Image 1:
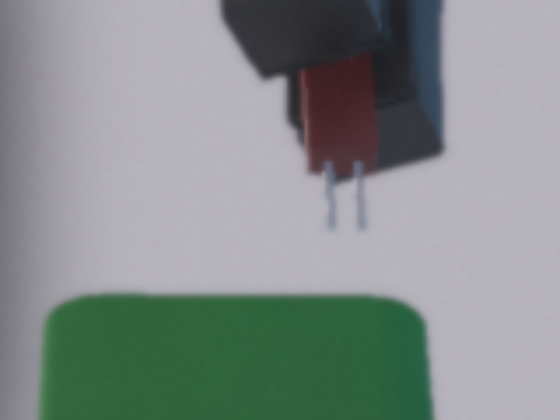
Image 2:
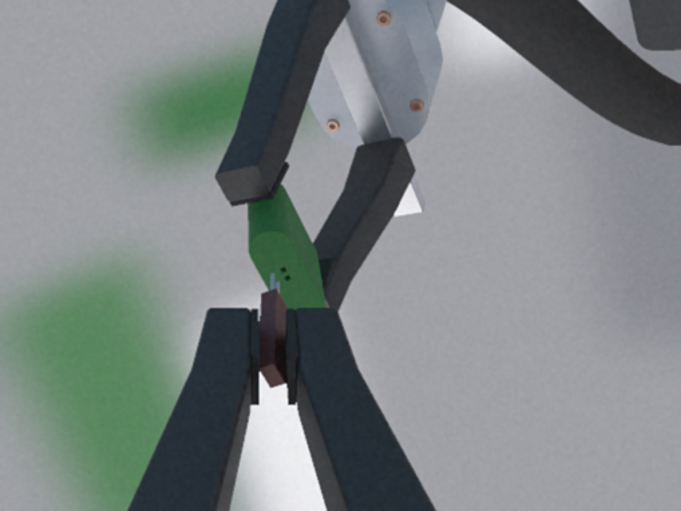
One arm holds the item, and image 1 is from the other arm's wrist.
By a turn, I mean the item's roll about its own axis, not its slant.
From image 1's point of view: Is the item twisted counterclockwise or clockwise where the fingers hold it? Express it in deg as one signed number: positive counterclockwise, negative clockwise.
-25
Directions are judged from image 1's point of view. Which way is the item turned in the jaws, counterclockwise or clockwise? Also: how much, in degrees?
25° clockwise
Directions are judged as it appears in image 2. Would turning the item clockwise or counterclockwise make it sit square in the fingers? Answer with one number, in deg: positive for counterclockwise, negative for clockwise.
-25
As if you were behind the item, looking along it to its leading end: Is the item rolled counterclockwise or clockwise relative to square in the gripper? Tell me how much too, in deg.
25° counterclockwise
